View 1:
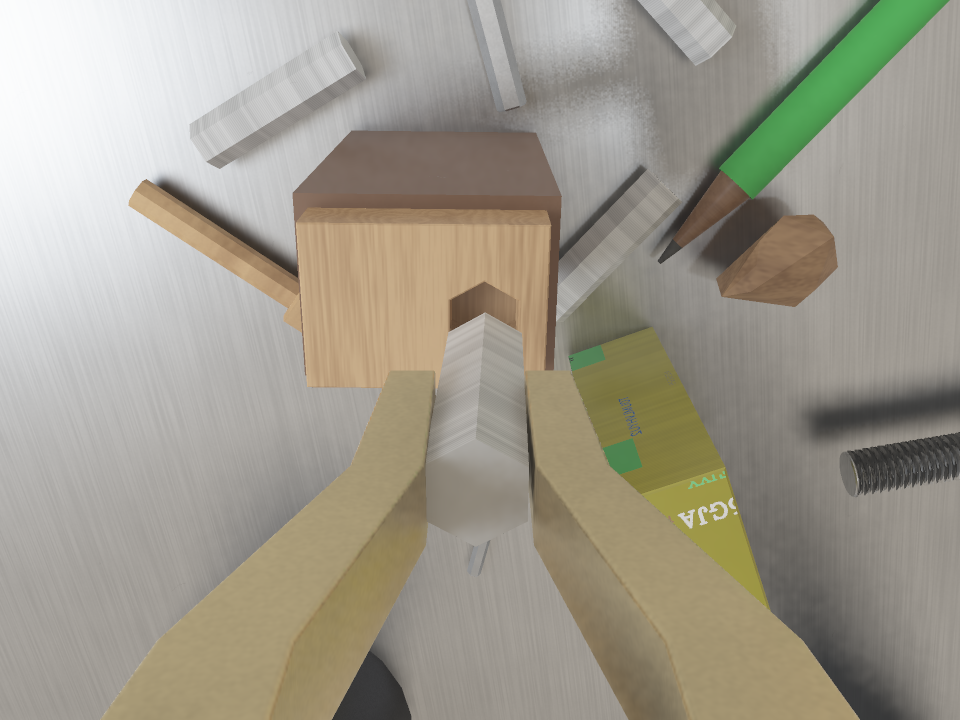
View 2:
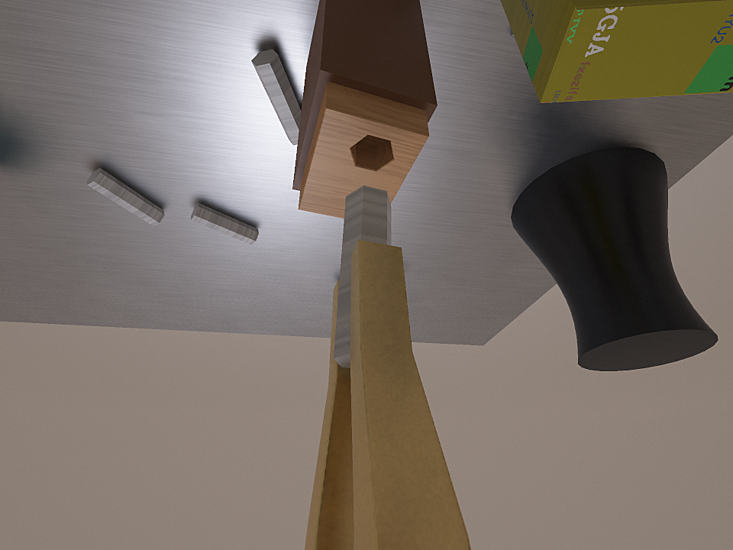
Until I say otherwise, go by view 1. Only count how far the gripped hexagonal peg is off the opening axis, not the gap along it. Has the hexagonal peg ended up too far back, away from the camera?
No
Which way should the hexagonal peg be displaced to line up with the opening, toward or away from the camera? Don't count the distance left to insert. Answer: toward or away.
away
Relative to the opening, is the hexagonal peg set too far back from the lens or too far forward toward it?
Too far forward toward the lens, 1.8 mm.
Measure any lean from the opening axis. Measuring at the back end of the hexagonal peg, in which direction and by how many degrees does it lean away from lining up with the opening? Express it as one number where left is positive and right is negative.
+1.6°
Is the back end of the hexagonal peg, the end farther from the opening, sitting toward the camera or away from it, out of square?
Toward the camera
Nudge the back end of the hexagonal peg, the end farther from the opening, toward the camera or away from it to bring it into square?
Away from it
